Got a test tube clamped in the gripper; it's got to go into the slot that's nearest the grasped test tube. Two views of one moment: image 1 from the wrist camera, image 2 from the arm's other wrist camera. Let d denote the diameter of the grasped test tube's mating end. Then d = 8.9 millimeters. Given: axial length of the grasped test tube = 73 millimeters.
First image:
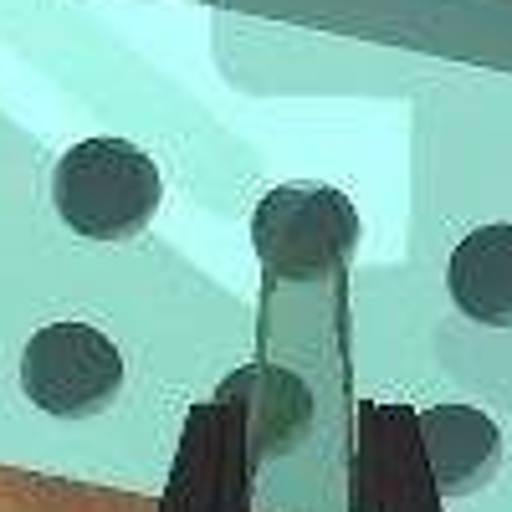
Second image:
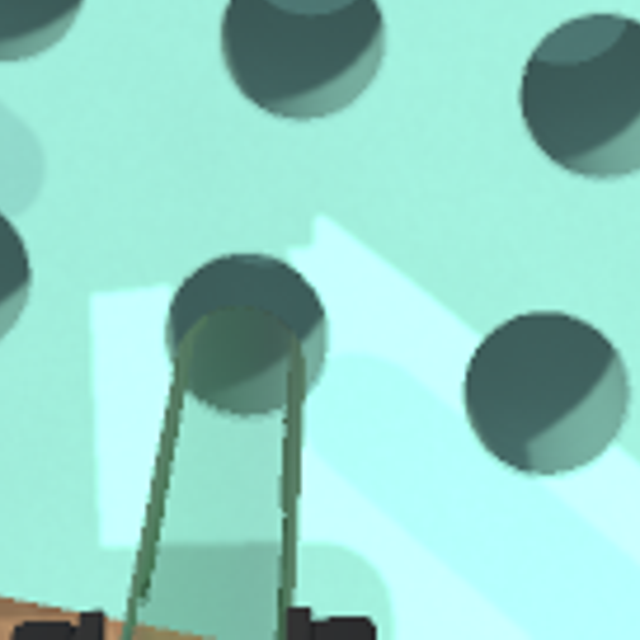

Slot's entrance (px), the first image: (305, 232)
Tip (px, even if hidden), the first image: (304, 274)
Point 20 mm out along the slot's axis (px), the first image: (305, 300)
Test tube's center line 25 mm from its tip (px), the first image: (303, 370)
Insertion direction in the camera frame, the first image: [0.01, -0.39, 0.92]
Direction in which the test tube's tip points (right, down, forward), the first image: [0.01, -0.39, 0.92]
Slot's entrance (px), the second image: (246, 336)
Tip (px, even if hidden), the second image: (240, 365)
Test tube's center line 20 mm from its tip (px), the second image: (225, 492)
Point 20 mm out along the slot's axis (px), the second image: (231, 450)
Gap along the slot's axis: 9.1 mm
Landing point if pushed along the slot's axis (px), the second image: (246, 317)
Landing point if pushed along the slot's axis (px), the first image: (304, 244)
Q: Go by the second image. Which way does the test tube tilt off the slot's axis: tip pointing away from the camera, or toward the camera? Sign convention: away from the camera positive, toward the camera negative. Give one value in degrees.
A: 0
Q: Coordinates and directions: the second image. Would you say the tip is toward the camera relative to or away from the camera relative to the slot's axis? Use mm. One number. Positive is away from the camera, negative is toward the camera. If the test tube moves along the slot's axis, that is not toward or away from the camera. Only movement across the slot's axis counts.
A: -1.3
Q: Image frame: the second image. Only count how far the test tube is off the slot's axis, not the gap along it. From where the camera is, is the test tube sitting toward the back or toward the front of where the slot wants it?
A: front
